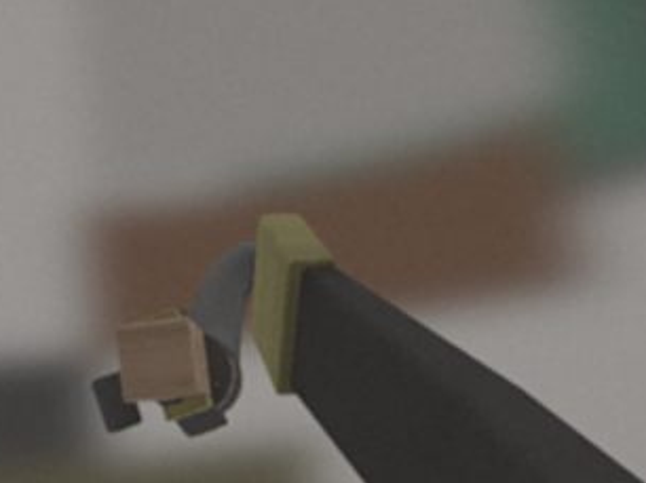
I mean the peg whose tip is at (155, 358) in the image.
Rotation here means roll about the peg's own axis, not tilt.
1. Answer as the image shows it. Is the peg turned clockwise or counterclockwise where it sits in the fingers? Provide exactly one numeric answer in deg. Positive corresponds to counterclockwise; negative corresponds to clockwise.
-12
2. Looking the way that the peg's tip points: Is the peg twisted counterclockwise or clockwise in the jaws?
counterclockwise
